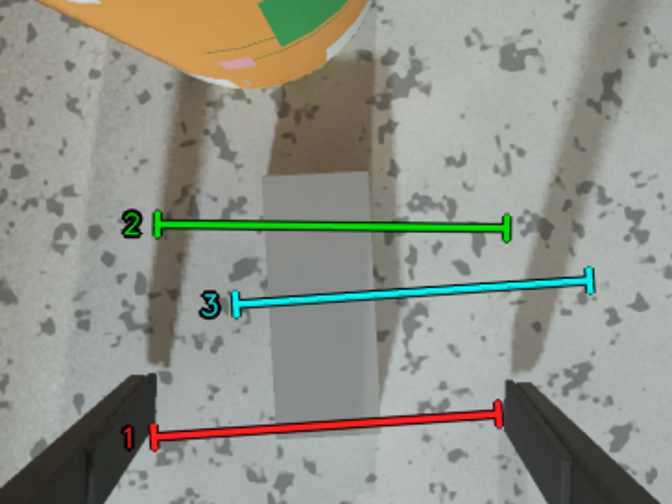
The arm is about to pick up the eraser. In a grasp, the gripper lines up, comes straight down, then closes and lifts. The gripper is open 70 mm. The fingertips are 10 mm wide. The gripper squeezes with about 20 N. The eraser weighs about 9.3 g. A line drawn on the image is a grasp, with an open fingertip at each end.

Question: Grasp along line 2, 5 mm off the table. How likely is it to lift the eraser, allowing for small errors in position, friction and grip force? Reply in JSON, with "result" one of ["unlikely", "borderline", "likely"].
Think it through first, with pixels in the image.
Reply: Open fingertips: [157, 224] and [506, 228]
Way in: clear.
The fingers overlap it by 7 mm from their tips.
Width at the pads: 20 mm
Once gripped, the pads press on it head-on.
Weight: about 9.3 g
Center of mass: [322, 300], 15 mm horizontally from the middle of where it's gripped
The pads can hold that.
Answer: {"result": "likely"}
